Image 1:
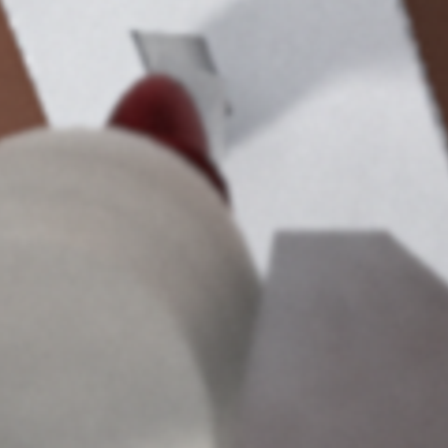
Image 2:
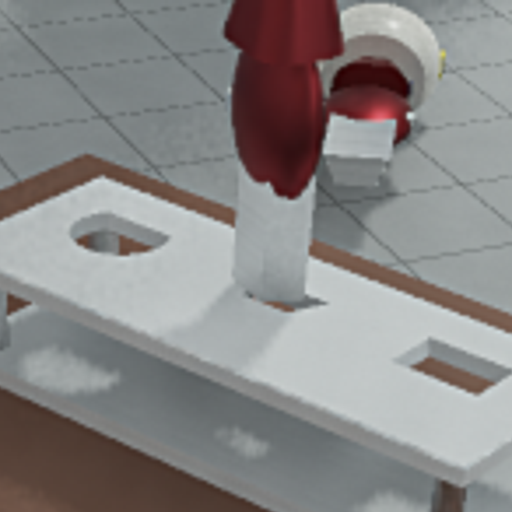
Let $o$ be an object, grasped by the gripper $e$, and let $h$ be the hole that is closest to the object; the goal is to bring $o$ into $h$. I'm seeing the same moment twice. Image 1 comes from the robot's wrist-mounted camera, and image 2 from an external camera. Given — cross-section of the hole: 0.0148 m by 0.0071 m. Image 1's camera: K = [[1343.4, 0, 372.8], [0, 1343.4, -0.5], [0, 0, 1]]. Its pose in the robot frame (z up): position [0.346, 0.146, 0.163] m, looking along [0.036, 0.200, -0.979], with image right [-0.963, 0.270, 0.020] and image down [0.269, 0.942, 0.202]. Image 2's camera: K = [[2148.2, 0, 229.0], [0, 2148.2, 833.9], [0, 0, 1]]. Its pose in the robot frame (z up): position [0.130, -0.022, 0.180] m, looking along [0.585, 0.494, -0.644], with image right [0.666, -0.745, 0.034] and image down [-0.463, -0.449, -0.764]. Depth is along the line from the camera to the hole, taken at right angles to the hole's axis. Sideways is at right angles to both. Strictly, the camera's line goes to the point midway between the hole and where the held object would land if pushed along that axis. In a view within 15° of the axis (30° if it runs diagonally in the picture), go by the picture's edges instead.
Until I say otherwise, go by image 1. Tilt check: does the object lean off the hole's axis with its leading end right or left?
Right
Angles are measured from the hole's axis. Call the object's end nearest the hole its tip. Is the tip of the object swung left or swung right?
It's swung right.
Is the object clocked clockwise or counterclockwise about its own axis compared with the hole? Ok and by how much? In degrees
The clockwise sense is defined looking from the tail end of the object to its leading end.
Clockwise, 19°
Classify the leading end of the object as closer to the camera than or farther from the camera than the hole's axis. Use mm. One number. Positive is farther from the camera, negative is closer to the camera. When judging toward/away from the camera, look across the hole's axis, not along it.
2.7
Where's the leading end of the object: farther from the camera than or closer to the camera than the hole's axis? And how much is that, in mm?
Farther, 2.7 mm
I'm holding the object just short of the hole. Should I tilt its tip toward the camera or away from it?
Toward the camera.
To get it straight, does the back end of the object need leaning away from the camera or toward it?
Away from the camera
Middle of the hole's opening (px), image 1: [185, 85]
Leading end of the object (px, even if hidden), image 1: [195, 116]
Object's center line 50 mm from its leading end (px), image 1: [102, 300]
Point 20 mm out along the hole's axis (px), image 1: [159, 143]
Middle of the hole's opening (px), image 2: [279, 296]
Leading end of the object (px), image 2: [262, 286]
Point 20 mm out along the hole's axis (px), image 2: [285, 174]
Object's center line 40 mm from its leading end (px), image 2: [284, 35]
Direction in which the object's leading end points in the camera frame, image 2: [-0.07, 0.75, 0.66]
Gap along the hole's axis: 0.4 mm
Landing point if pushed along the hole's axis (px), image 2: [262, 289]
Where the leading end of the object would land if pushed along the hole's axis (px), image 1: [195, 115]
